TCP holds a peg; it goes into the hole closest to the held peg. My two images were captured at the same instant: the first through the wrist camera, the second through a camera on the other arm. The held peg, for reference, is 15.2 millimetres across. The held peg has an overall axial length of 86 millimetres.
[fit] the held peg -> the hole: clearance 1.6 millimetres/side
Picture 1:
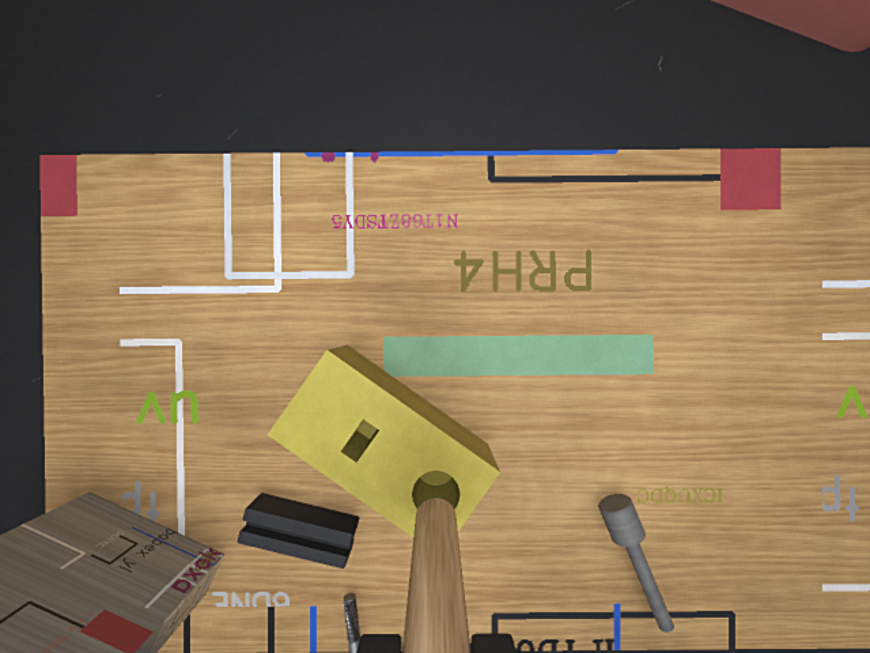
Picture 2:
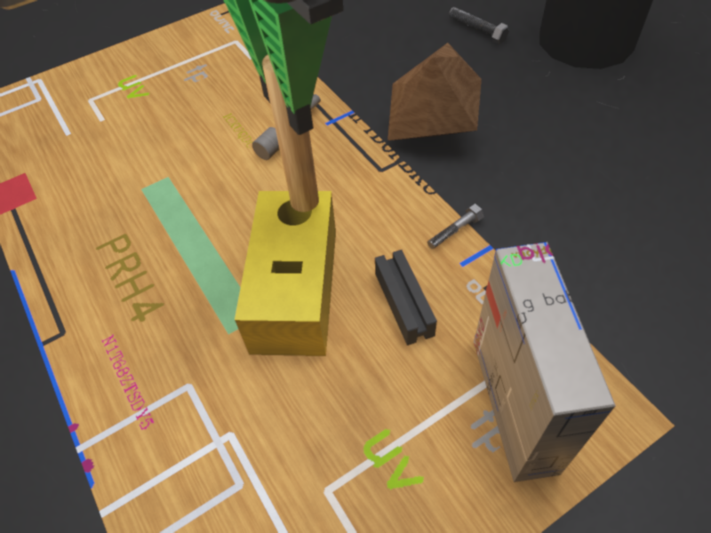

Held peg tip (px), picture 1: (435, 518)
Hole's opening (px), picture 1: (436, 494)
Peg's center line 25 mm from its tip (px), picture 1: (436, 558)
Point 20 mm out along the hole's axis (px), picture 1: (436, 520)
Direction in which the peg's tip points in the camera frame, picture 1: [0.00, -0.01, 1.00]
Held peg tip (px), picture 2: (304, 200)
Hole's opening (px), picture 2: (294, 212)
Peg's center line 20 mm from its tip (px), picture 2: (300, 174)
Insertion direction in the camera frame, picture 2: [0.05, 0.58, 0.81]
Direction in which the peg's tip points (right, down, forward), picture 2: [0.05, 0.58, 0.81]
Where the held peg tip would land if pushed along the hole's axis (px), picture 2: (305, 206)
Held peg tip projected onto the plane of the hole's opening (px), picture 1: (435, 512)

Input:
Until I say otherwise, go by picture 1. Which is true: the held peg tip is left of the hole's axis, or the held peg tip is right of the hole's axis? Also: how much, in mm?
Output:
0 mm

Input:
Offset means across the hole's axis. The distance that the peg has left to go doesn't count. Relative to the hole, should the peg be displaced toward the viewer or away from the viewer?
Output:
Toward the viewer

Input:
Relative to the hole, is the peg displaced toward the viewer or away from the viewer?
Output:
Away from the viewer
